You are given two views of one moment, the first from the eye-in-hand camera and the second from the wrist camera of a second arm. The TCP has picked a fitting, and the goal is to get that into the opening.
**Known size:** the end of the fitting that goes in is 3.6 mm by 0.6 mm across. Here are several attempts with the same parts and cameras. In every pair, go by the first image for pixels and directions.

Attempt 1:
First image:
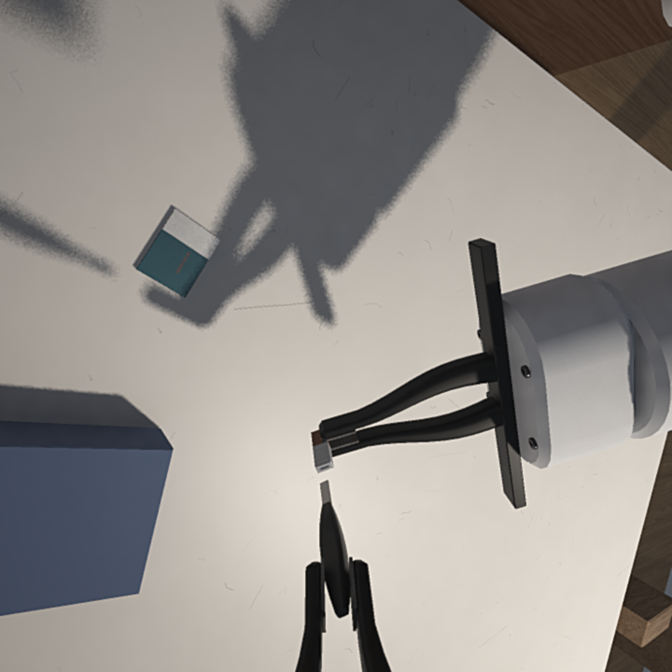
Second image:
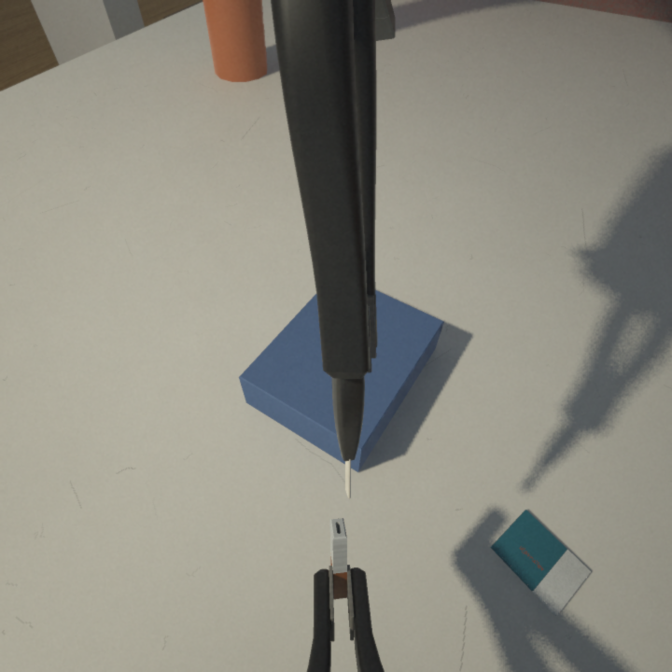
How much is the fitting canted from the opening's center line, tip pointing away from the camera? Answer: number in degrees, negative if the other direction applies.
0
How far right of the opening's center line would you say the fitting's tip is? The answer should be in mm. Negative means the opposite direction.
-0.9
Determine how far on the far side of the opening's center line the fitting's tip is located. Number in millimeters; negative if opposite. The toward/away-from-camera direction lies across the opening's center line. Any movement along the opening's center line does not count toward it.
-2.6
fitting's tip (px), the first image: (324, 482)

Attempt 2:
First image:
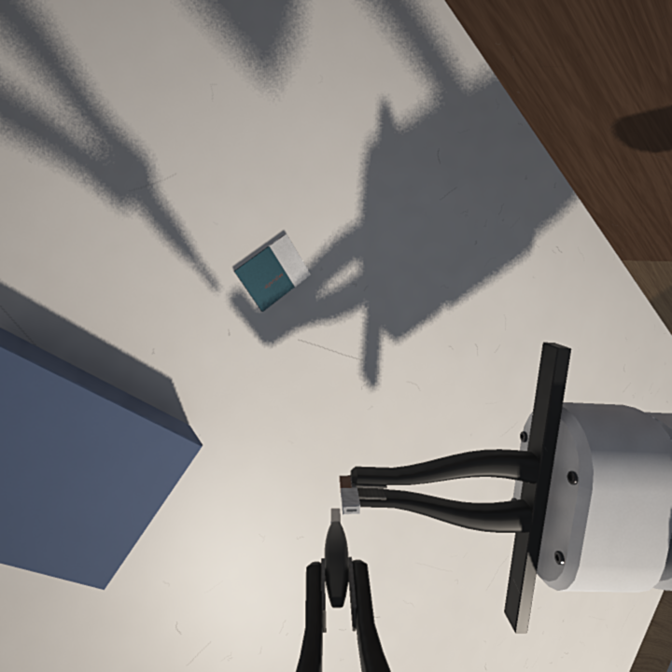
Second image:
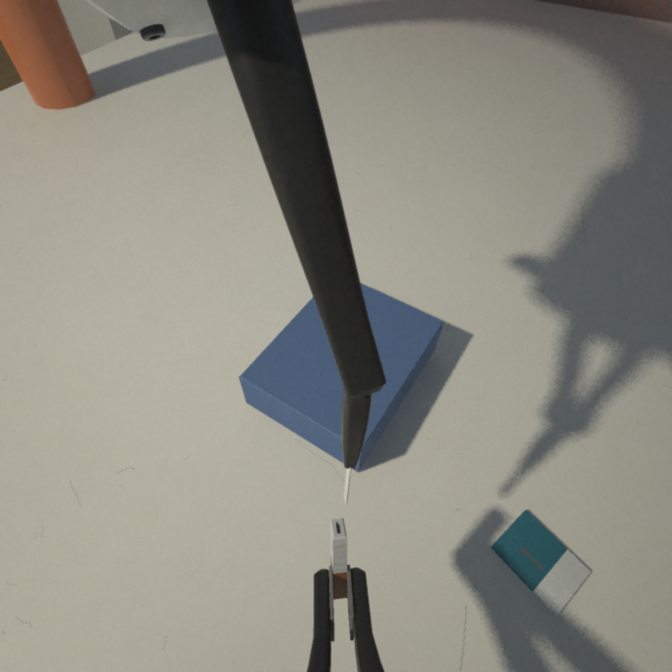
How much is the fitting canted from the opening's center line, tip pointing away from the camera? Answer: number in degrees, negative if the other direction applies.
6
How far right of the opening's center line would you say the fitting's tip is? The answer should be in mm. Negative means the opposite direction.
-5.9
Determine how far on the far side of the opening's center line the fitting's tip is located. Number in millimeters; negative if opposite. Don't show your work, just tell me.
-3.3
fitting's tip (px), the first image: (335, 508)

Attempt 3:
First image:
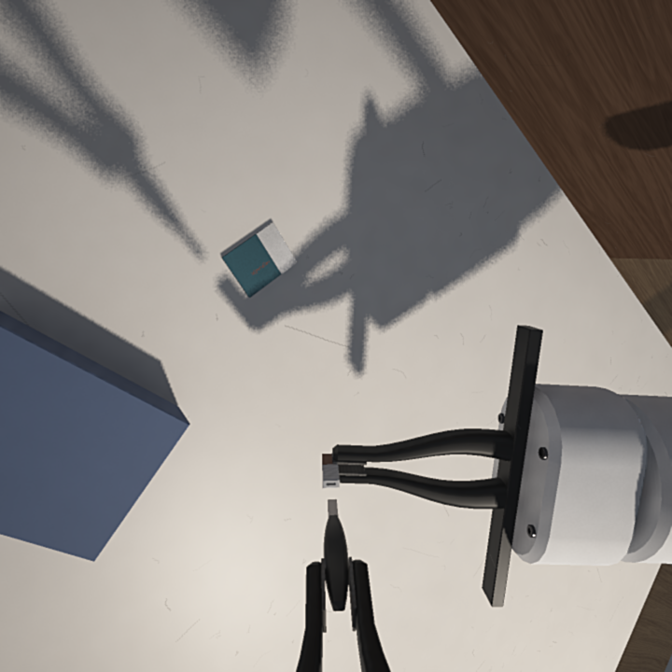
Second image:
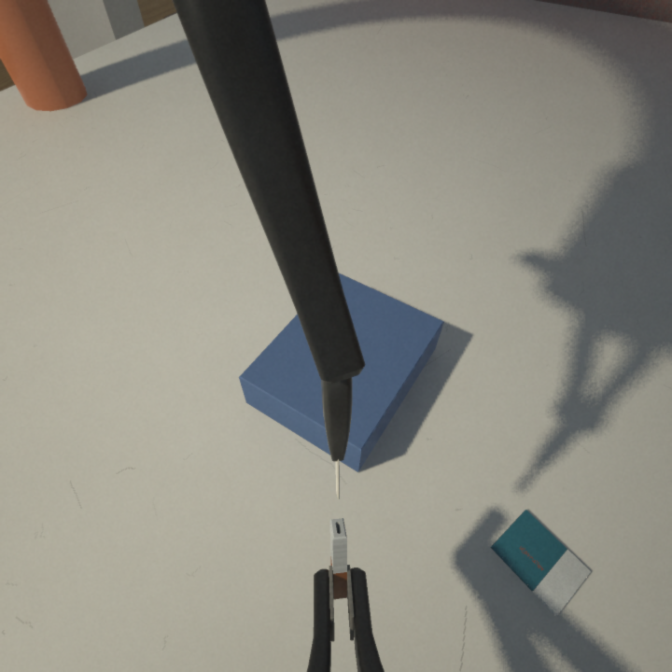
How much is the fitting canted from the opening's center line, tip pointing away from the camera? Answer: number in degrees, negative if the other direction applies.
0
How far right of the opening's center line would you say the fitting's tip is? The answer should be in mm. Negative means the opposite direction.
0.0
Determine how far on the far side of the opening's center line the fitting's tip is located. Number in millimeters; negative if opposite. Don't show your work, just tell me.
0.0
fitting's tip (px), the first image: (332, 499)

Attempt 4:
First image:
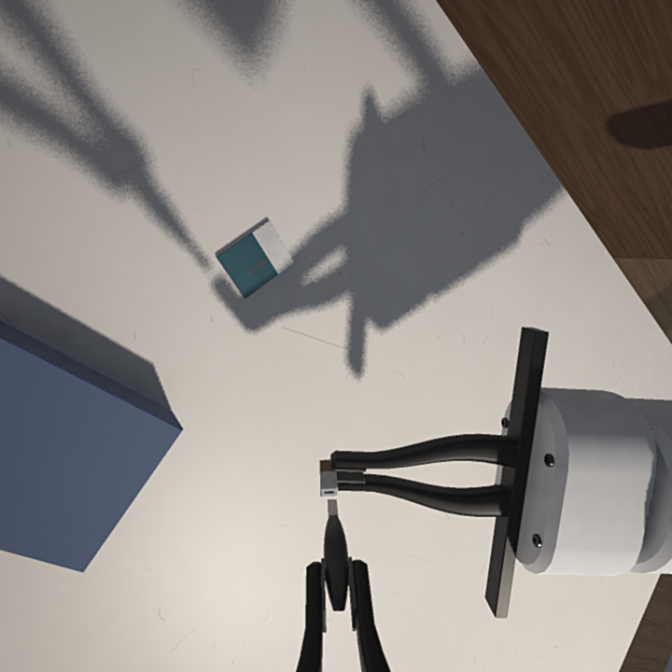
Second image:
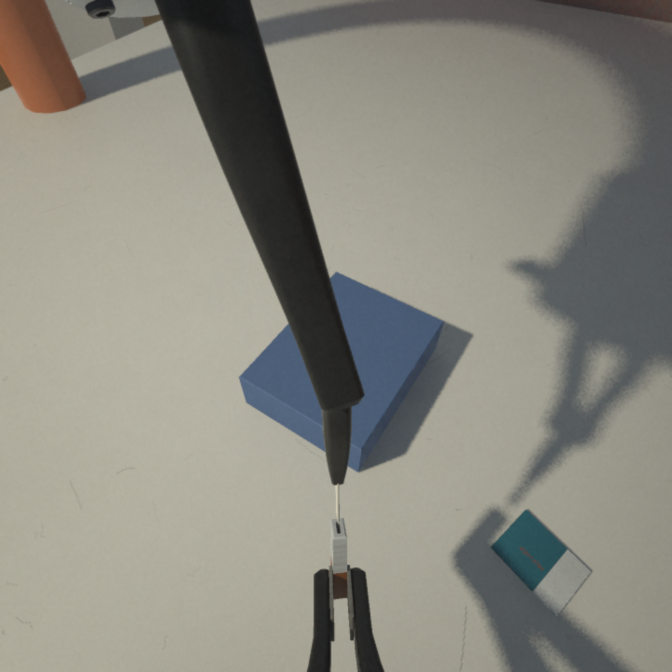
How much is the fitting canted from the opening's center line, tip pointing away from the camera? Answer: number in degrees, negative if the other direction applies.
0
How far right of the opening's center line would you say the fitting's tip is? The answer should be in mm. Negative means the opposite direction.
1.0
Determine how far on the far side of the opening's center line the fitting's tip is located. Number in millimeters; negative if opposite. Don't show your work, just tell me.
0.2
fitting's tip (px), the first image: (332, 499)

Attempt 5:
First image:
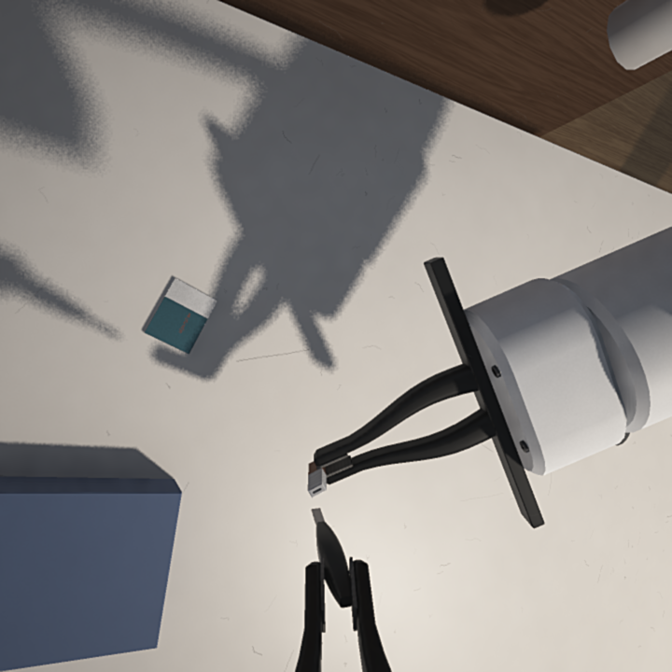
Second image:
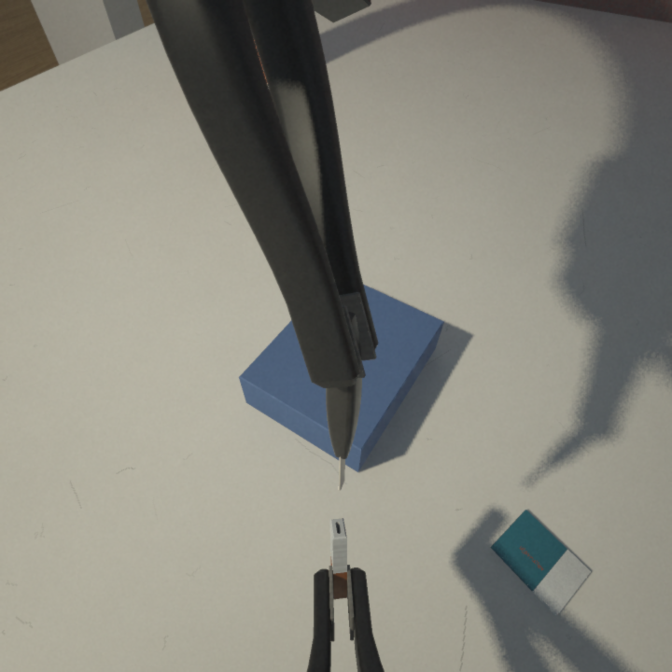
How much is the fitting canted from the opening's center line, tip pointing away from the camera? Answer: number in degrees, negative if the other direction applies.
5
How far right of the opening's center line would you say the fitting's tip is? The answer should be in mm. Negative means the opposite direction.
-0.5
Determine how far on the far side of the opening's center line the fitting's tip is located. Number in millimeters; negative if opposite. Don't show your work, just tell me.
-0.9
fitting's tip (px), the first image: (315, 509)

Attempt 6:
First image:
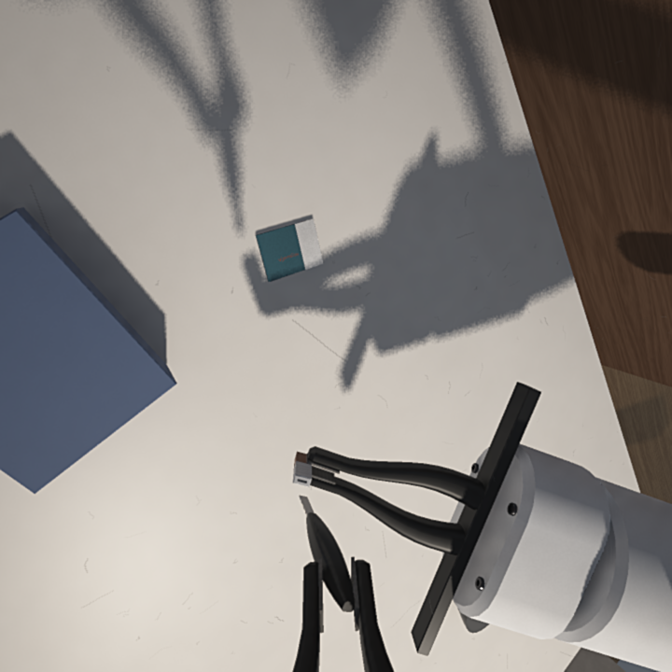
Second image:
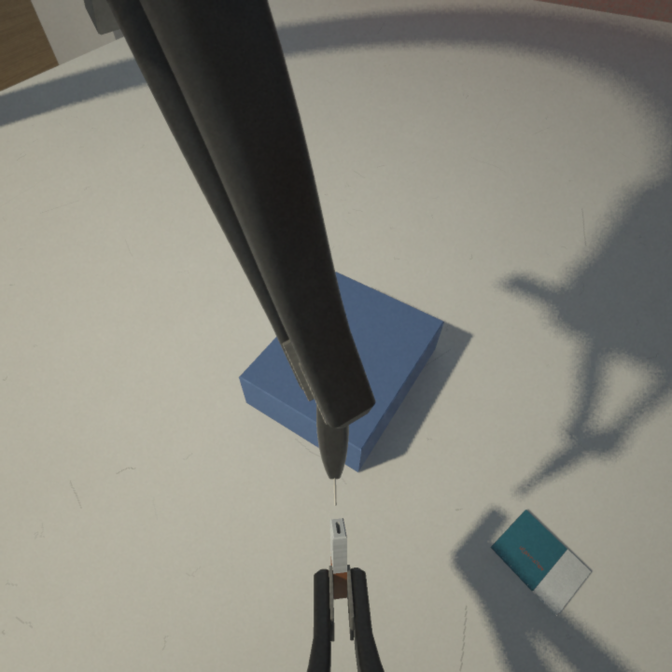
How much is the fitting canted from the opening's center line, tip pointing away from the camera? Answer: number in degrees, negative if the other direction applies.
-6
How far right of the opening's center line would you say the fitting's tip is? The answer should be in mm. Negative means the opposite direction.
0.6
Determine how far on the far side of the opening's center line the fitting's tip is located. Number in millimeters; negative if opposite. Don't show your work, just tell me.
0.9
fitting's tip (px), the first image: (303, 496)
